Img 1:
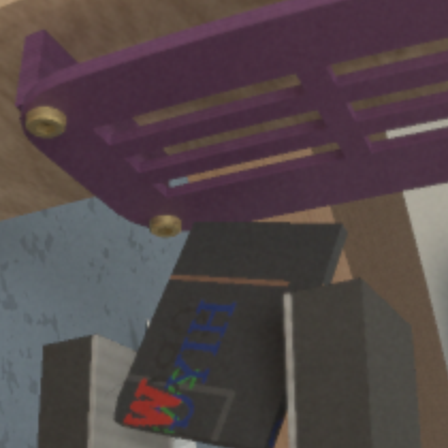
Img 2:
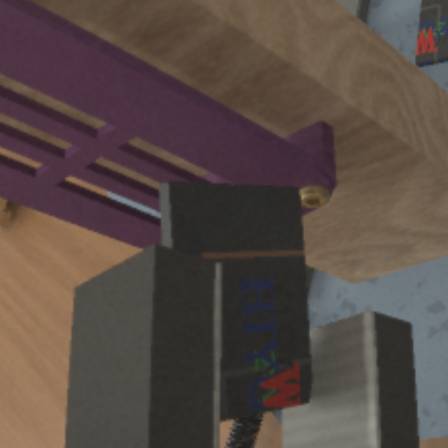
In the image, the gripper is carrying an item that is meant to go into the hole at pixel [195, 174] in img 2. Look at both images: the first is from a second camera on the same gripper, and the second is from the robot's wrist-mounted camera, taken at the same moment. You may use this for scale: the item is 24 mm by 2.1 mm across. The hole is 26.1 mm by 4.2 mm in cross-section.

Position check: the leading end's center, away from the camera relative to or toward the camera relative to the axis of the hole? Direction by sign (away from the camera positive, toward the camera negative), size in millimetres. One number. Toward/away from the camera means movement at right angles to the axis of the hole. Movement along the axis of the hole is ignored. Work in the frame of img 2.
-5.5
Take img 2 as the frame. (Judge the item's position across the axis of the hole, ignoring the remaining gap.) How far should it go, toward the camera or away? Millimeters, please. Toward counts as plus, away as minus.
-5.5 mm
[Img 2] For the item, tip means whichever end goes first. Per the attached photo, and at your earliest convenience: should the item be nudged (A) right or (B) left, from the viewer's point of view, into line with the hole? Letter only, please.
B
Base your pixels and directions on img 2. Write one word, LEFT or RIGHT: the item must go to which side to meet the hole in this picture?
LEFT
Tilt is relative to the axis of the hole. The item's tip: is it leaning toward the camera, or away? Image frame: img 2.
toward
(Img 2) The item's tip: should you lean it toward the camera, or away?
away
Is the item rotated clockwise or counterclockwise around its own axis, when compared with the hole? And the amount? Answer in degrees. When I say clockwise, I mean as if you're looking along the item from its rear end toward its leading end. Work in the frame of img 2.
counterclockwise, 6.1°
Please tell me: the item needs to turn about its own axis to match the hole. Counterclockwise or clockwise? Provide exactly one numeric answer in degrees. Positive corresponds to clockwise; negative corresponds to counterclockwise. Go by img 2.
+6.1
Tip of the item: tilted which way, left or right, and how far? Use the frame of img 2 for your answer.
4.3° to the left
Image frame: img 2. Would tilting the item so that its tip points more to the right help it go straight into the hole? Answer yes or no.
yes
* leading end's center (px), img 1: [267, 225]
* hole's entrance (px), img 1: [246, 171]
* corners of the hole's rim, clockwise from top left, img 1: [152, 184], [336, 142], [345, 158], [166, 198]
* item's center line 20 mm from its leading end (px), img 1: [218, 352]
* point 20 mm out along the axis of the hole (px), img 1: [250, 312]
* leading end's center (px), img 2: [234, 184]
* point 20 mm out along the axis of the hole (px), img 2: [192, 303]
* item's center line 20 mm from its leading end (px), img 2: [243, 329]
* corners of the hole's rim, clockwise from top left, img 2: [116, 148], [136, 136], [265, 198], [245, 207]
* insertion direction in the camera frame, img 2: [0.00, -0.93, 0.37]
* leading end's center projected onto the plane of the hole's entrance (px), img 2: [234, 156]
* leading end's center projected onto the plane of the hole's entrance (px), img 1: [266, 197]
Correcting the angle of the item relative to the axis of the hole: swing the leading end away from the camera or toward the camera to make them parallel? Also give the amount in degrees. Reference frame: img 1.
toward, 4.8°
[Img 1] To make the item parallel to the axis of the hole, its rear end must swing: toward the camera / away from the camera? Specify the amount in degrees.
away, 4.8°
